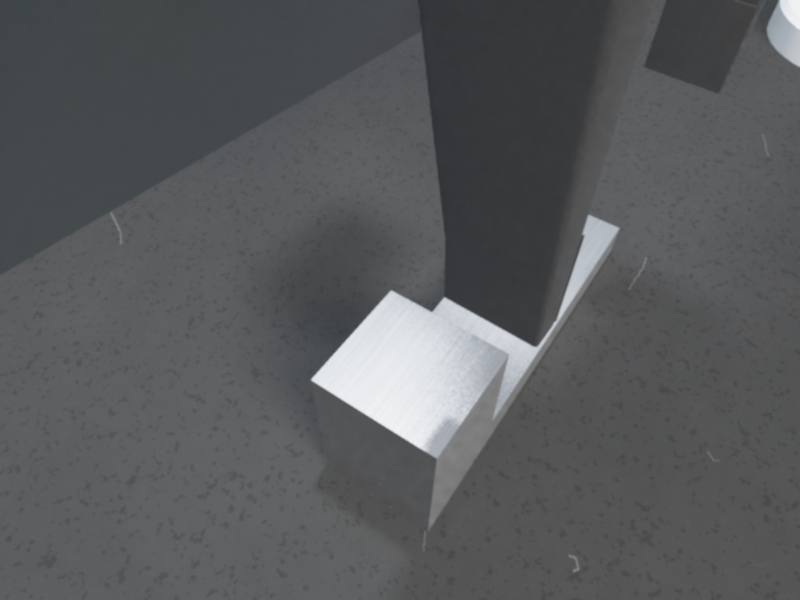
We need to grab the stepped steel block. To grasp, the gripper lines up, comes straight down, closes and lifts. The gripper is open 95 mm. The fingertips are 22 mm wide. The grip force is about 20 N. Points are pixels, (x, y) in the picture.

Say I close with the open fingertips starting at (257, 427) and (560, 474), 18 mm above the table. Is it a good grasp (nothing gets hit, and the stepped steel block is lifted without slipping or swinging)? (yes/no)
no
